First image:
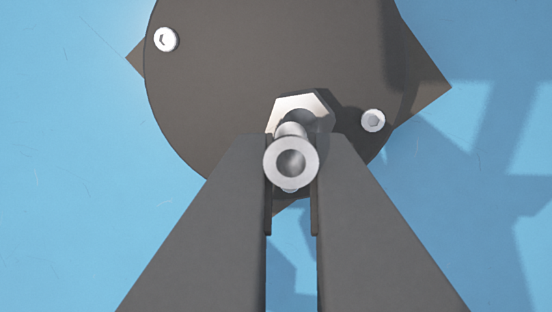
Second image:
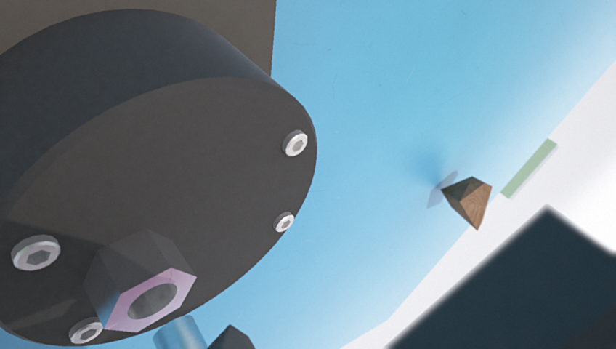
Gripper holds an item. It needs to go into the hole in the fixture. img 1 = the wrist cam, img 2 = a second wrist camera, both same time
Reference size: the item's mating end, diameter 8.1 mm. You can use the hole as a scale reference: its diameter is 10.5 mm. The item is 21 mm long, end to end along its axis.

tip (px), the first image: [290, 137]
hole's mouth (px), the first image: [299, 126]
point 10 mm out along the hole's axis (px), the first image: [297, 135]
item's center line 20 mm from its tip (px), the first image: [290, 162]
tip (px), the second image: [173, 328]
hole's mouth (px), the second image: [153, 301]
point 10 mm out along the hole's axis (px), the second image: [175, 340]
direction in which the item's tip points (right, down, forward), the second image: [-0.58, -0.68, 0.45]
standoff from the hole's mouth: 9 mm
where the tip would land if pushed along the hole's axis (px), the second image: [154, 295]
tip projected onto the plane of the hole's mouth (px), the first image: [293, 129]

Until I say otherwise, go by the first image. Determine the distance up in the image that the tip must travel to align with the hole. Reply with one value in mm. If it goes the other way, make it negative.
1

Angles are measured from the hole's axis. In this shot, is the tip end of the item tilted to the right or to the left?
It's tilted to the left.

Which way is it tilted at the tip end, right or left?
left

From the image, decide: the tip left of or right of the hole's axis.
left

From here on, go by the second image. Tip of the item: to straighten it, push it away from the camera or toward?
Away

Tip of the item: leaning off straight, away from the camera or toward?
Toward
